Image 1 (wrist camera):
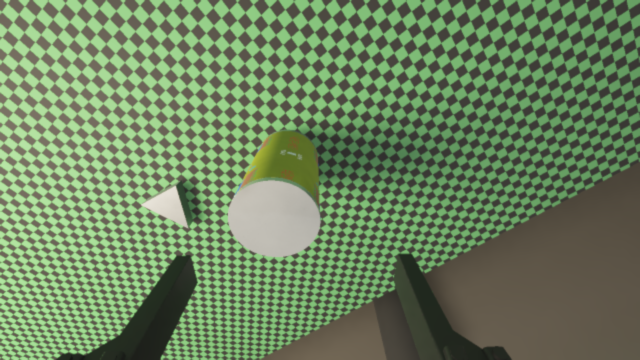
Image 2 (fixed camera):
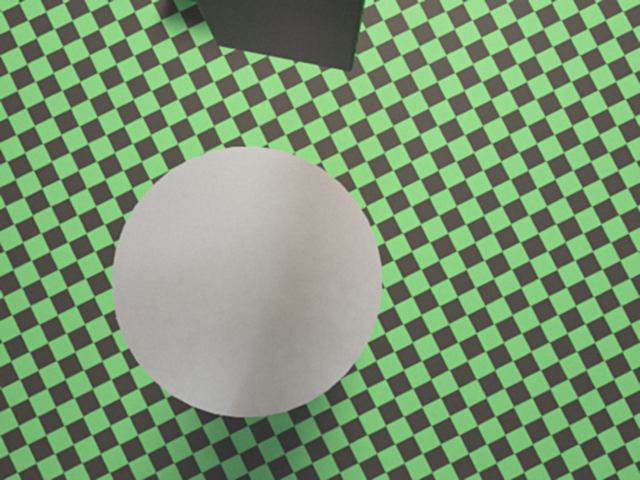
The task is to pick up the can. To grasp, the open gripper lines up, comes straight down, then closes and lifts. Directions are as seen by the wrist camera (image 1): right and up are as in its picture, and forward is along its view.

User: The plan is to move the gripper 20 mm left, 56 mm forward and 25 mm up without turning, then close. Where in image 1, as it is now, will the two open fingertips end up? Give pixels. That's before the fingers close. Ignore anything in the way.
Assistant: (201, 211) and (347, 210)

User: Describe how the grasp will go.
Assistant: It's held firmly, and lifts cleanly.

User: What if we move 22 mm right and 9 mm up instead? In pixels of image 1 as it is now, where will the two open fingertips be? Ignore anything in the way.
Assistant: (236, 253) and (436, 251)

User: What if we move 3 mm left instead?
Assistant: (189, 270) and (390, 268)

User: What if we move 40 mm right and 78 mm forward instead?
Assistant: (287, 238) and (417, 237)

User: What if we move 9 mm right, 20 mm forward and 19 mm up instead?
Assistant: (223, 227) and (400, 226)
